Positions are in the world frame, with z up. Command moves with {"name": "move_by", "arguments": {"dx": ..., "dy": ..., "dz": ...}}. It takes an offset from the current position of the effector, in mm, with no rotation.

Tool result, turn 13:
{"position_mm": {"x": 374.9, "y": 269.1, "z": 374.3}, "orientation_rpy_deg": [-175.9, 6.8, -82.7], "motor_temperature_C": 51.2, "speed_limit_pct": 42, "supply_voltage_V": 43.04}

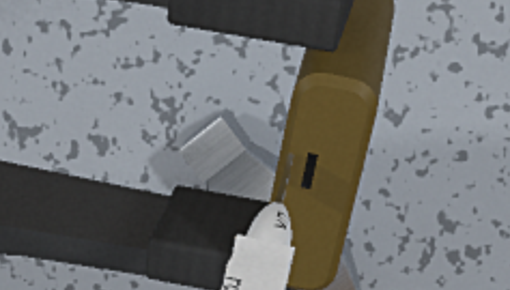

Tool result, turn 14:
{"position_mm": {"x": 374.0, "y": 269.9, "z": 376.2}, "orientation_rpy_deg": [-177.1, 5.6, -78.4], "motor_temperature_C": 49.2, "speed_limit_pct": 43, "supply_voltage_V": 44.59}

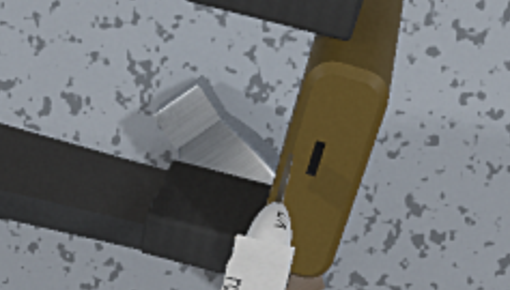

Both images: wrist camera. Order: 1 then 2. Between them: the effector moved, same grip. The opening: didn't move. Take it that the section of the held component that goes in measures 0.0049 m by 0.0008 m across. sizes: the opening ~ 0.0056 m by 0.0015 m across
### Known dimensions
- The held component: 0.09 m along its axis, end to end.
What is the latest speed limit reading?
43%
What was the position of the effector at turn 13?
{"x": 374.9, "y": 269.1, "z": 374.3}
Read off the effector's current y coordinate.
269.9 mm
